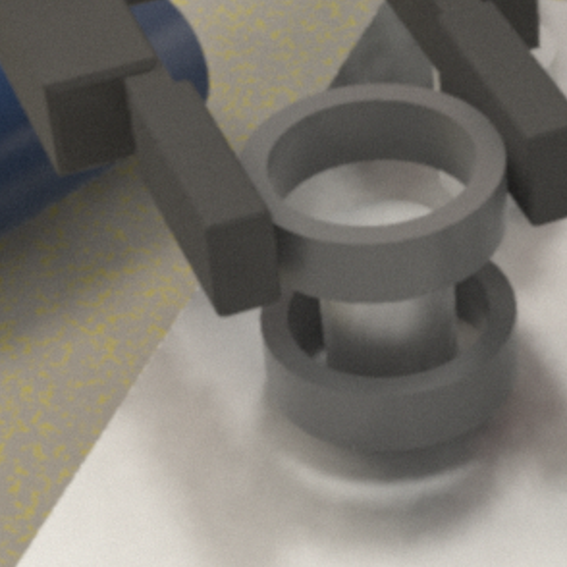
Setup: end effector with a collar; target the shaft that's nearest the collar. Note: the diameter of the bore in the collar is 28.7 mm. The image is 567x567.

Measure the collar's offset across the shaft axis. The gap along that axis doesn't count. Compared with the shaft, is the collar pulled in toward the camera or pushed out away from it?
Pushed out
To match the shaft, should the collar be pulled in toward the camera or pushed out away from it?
Pulled in
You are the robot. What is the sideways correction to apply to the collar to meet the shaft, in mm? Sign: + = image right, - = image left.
+0.6 mm
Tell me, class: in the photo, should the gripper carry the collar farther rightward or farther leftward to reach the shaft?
It should carry it farther rightward.
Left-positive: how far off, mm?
0.6 mm
